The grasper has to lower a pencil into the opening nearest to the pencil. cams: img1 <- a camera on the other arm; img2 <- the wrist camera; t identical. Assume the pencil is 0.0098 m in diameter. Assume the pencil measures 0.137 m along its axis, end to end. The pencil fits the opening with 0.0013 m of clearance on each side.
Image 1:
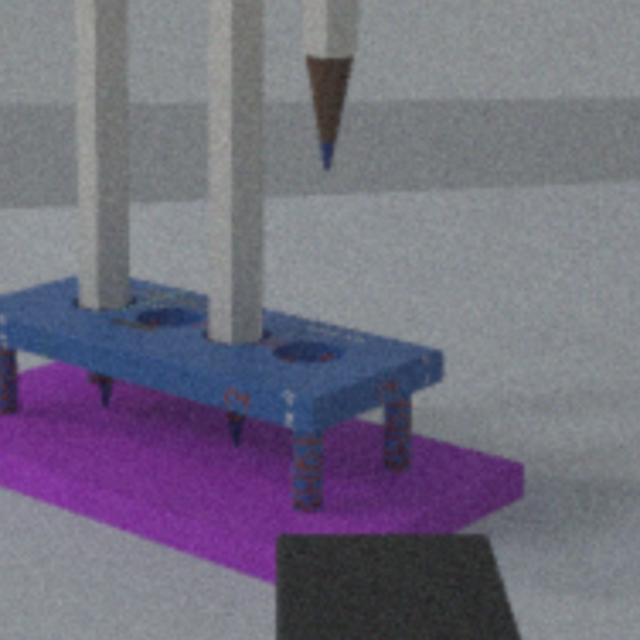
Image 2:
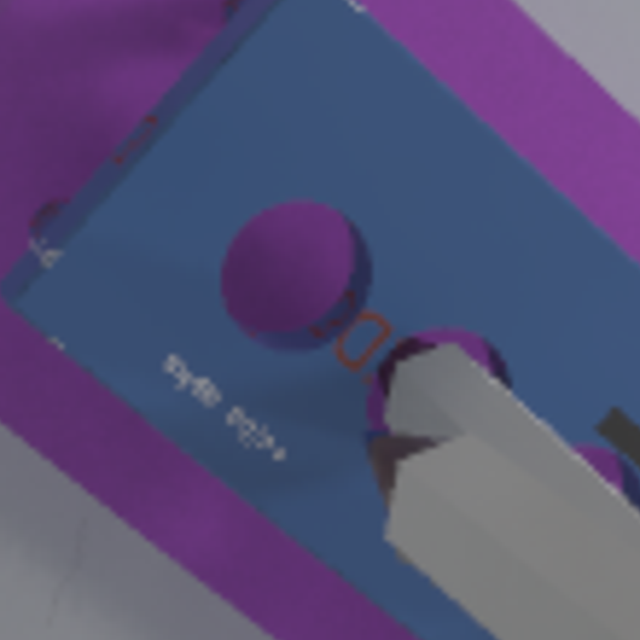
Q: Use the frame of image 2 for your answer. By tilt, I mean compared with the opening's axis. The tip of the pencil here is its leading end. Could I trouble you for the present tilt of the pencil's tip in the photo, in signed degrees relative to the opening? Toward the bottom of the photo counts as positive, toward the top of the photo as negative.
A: +6°

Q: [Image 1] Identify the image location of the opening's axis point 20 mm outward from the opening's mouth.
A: (309, 236)

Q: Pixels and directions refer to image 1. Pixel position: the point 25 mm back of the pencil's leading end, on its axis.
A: (330, 23)

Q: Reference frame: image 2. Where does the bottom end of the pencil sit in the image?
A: (368, 436)

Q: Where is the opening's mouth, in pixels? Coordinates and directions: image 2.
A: (296, 277)

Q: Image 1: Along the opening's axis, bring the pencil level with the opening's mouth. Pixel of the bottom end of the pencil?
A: (325, 347)

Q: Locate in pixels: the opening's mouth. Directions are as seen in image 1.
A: (308, 352)

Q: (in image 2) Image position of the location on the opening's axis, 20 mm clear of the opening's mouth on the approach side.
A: (366, 351)

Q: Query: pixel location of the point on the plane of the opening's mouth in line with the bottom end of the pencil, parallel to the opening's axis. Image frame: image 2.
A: (260, 312)

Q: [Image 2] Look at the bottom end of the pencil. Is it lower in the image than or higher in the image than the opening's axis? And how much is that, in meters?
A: Lower, 0.0025 m

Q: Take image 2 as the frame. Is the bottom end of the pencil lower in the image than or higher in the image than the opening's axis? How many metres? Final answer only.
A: Lower, 0.0025 m

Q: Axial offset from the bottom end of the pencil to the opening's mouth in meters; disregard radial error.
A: 0.0308 m

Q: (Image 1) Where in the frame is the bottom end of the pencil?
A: (327, 169)

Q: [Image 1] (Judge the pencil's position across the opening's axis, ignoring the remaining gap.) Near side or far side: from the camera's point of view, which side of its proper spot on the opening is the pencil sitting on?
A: Far side

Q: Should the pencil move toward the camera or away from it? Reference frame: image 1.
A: toward
